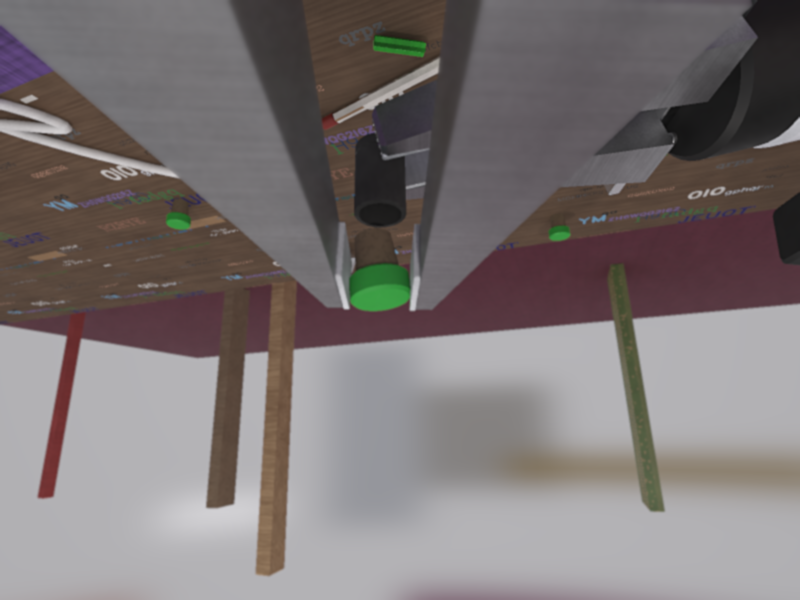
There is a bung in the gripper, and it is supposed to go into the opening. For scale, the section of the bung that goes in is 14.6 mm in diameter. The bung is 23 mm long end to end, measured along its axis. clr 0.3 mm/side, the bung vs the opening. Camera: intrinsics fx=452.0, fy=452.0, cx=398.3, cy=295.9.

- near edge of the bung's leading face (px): [372, 228]
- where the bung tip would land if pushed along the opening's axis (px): [372, 217]
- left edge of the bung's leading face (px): [354, 239]
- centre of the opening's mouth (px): [380, 215]
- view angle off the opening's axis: 59 degrees
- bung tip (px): [372, 237]
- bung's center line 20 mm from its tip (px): [380, 290]
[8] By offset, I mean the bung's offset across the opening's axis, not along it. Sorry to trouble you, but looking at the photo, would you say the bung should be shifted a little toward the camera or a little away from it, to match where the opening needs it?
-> toward
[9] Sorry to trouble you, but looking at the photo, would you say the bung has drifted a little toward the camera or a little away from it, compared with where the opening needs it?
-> away
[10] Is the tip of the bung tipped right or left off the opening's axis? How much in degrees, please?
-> left, 7 degrees
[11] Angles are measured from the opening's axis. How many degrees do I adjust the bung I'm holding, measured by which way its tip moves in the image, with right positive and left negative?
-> 7°
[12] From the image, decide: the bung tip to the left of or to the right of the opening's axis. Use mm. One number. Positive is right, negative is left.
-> -2.6
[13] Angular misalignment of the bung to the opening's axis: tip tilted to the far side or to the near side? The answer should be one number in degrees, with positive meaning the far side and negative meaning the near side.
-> 1
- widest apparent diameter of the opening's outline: 43 px
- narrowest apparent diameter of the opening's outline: 23 px
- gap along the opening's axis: 8.3 mm
